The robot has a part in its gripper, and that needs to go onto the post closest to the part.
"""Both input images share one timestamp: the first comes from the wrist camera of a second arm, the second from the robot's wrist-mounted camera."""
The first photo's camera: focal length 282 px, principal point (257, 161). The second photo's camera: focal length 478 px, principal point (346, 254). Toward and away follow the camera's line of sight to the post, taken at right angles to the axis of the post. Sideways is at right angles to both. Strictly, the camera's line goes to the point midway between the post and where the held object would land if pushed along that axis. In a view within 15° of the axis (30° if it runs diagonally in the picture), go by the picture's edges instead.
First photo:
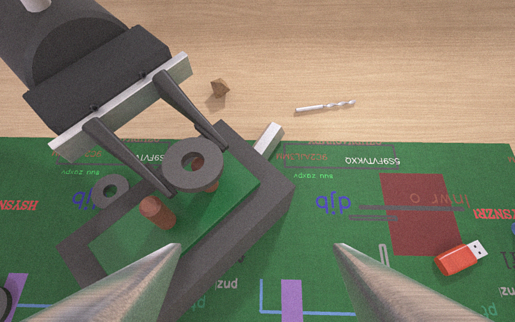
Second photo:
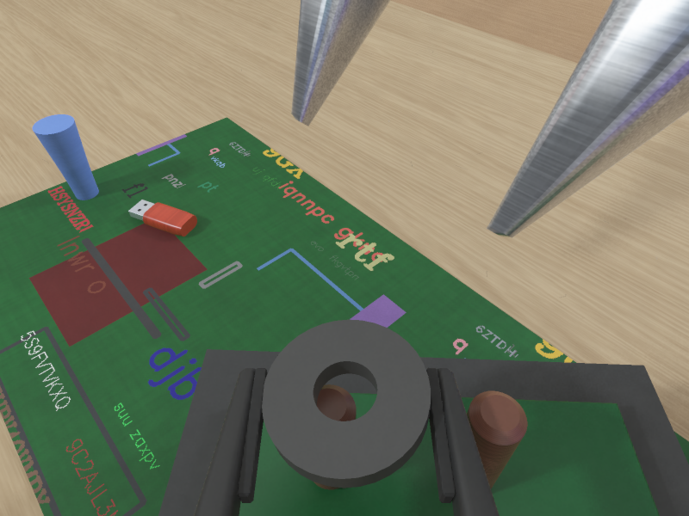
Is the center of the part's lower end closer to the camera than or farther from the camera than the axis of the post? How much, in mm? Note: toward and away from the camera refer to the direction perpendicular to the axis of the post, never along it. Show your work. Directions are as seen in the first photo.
The first photo: lower end at (194, 166), post at (200, 163)
The second photo: lower end at (347, 401), post at (327, 405)
Let g be the gap along the axis, d the offset away from the first photo's camera, and s the offset to the right in the first photo
s ≈ -3.9 mm
In the first photo it looks -0.4 mm out along the axis: 0.48 g + 0.88 d + 0.02 s = -0.4
In the second photo it looks 0.4 mm out along the axis: 0.45 g - 0.81 d + 0.37 s = 0.4
Solving: g = 1.7 mm, d = -1.3 mm
Answer: 1.3 mm closer

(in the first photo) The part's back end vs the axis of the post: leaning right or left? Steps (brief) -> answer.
Lower end at (194, 166)
10 mm back along its center line: (191, 156)
If it were straight, that would be at (190, 158)
The difference has a component of 1.5 px right
At about 1.94 px/mm, that's 1.5 / 1.94 = 0.8 mm
Its back end leans asin(0.8 / 10) = 5° that way, so its lower end points left
Answer: right

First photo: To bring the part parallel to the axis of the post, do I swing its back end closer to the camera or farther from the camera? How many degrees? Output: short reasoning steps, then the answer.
Lower end at (194, 166)
10 mm back along its center line: (191, 156)
If it were straight, that would be at (190, 158)
The difference has a component of 1.1 px farther from the camera
At about 1.64 px/mm, that's 1.1 / 1.64 = 0.7 mm
Its back end leans asin(0.7 / 10) = 4° that way, so its lower end points closer to the camera
Answer: 4° closer

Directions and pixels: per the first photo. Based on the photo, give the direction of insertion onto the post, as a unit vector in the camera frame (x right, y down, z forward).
[0.01, 0.45, 0.90]

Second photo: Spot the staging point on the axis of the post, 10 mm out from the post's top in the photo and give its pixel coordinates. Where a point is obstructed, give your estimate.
(326, 380)

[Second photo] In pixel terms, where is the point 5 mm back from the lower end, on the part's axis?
(345, 390)

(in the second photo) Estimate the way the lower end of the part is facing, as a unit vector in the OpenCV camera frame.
[0.09, 0.67, 0.74]

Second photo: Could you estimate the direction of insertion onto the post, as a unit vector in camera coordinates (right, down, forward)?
[0.00, 0.70, 0.71]

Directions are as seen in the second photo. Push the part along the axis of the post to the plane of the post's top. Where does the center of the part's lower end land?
(347, 405)

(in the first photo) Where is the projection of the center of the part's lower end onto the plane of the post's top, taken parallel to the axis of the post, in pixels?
(195, 167)

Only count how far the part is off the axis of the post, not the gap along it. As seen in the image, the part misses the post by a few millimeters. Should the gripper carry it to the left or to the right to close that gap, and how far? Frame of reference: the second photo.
To the left, 4.1 mm
